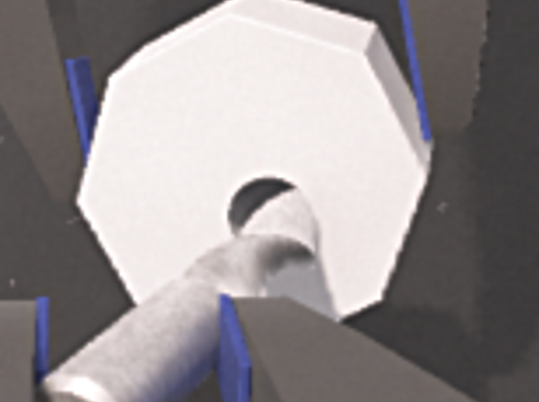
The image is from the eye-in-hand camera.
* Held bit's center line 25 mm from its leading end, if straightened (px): x=275, y=286
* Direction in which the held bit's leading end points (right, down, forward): [0.40, -0.32, 0.86]
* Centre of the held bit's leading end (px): x=298, y=227

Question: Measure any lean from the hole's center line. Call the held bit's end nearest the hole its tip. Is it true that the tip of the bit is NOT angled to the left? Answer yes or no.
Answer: yes

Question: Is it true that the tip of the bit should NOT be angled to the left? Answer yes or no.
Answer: no
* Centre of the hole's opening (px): x=269, y=217
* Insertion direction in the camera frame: [0.25, -0.37, 0.89]
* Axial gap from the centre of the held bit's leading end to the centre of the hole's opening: 2.2 mm

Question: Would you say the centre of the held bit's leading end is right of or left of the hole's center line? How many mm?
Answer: 4.4 mm right
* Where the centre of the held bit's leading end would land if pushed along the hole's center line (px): x=300, y=223
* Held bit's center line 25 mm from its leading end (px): x=245, y=275

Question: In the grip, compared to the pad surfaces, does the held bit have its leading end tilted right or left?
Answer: Right
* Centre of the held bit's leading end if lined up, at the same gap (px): x=266, y=221
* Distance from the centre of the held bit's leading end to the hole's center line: 4.5 mm
